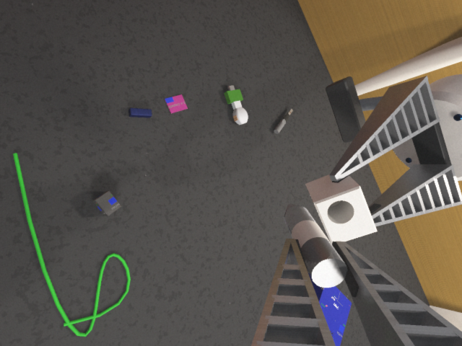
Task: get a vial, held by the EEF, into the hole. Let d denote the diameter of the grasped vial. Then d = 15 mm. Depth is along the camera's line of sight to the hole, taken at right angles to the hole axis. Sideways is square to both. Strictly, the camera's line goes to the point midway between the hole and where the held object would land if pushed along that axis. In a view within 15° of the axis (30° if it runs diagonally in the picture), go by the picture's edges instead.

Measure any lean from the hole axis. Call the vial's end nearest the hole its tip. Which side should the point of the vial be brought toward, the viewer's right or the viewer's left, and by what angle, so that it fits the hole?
The viewer's right, 8°
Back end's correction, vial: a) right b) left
b
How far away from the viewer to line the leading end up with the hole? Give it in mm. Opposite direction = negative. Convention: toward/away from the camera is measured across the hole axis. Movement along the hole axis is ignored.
15.9
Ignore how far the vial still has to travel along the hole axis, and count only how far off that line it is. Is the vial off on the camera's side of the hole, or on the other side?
the camera's side
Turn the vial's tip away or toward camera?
away
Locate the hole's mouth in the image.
(340, 212)
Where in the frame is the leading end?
(290, 206)
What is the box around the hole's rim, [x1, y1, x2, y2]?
[327, 200, 354, 223]
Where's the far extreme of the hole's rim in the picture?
(345, 223)
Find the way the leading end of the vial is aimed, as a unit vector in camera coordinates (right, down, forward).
[-0.05, -0.34, 0.94]
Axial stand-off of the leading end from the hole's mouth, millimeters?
0.5 mm
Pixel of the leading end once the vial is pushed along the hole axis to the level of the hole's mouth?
(290, 205)
